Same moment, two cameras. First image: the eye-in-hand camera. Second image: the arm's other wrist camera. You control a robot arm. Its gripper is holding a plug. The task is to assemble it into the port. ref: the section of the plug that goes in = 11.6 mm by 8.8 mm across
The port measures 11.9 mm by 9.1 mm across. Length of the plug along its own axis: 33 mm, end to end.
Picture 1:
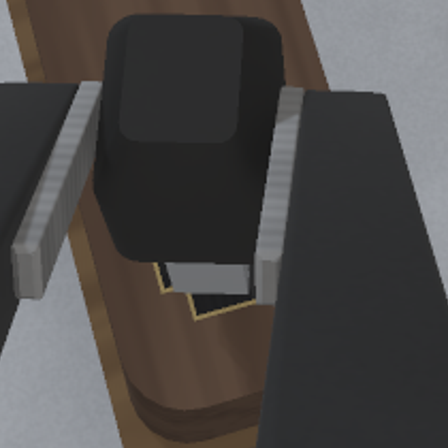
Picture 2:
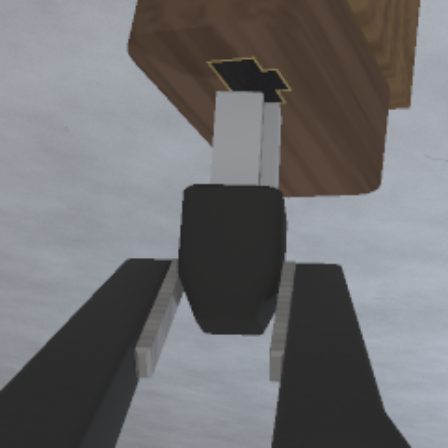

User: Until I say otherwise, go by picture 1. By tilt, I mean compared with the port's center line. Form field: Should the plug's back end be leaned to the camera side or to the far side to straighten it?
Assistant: The back end should be leaned 4° to the camera side.
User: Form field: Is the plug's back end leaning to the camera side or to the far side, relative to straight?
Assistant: The back end leans 4° to the far side.
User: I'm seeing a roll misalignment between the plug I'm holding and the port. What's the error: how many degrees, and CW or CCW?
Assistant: 19° CW
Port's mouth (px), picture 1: (215, 246)
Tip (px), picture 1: (215, 233)
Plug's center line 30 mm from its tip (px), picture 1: (185, 94)
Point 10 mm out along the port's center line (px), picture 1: (216, 216)
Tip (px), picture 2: (243, 108)
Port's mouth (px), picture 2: (247, 82)
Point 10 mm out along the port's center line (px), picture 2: (237, 141)
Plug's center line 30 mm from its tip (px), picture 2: (231, 306)
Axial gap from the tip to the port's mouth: 4 mm
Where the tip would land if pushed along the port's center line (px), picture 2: (247, 82)
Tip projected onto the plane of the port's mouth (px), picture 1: (215, 246)
